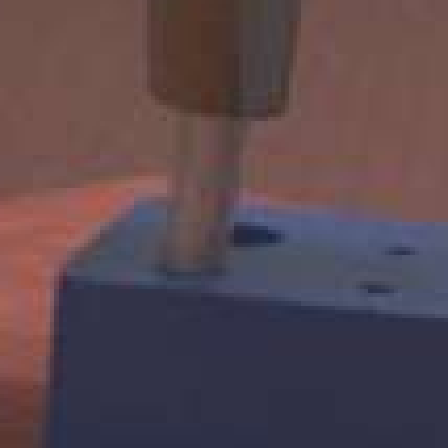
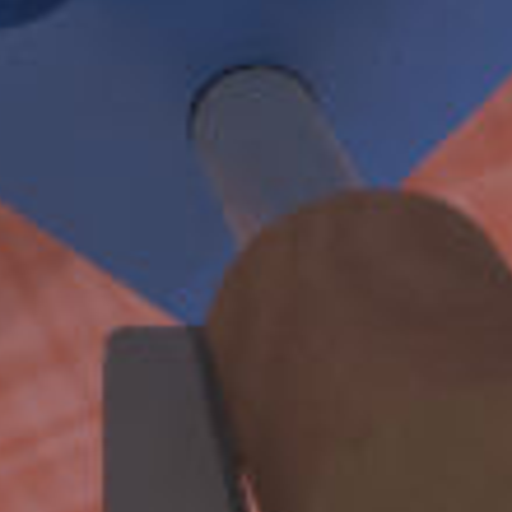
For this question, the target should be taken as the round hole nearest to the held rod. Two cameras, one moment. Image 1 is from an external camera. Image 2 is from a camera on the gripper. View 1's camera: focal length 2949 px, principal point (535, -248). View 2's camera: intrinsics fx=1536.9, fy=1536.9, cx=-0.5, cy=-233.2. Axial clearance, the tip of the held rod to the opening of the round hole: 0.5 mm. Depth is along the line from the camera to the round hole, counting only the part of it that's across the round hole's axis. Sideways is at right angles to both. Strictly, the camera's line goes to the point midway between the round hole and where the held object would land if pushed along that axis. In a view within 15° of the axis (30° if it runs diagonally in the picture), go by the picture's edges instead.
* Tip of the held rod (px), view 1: (193, 265)
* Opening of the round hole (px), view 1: (193, 269)
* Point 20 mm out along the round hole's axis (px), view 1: (204, 144)
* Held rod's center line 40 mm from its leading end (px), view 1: (229, 18)
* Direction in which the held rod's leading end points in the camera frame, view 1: [-0.15, 0.99, 0.07]
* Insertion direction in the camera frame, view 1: [-0.09, 1.00, 0.04]
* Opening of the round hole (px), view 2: (253, 120)
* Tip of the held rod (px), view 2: (253, 124)
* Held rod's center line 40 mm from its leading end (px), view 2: (430, 464)
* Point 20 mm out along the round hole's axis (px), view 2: (308, 267)
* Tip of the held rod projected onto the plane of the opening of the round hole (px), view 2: (252, 120)
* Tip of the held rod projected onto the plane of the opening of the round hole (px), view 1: (193, 269)

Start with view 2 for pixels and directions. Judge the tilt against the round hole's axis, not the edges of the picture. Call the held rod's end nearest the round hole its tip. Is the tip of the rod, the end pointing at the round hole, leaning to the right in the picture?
No

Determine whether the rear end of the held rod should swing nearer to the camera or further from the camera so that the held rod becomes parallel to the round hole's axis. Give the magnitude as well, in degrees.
0.0 degrees

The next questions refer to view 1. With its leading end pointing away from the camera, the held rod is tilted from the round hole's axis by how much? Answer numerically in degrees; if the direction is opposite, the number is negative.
2.6
